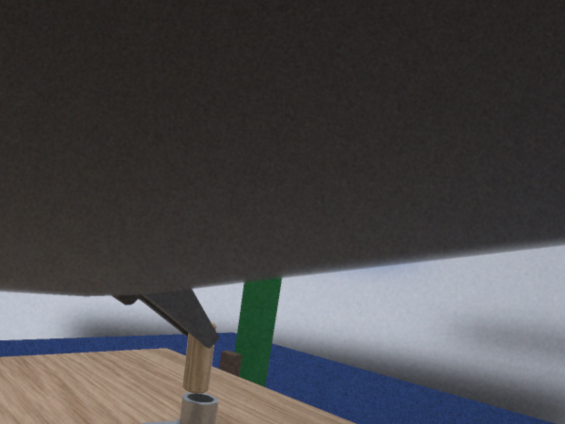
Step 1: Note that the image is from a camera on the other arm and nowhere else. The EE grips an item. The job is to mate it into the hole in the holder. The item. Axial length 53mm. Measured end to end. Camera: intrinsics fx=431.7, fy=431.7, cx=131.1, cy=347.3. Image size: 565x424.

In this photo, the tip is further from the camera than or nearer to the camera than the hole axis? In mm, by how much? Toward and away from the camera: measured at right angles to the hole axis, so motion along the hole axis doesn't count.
Hard to tell from this view: somewhere between 4.0 mm nearer and 7.0 mm further. A closer look or another angle would help.
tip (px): x=195, y=390
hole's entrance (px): x=200, y=397
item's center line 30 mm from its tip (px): x=199, y=351
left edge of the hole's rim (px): x=187, y=396
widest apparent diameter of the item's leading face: 21 px
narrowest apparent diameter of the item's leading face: 6 px
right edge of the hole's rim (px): x=213, y=399
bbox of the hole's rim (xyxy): [187, 393, 213, 402]
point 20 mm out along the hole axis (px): x=203, y=372
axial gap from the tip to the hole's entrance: 6.3 mm
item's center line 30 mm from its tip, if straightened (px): x=199, y=351
